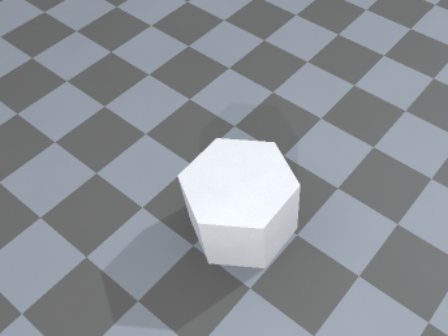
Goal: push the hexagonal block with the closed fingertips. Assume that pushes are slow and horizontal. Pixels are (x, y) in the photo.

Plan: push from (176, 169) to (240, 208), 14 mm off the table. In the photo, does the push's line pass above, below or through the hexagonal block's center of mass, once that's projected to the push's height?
Through it

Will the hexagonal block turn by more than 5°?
No.
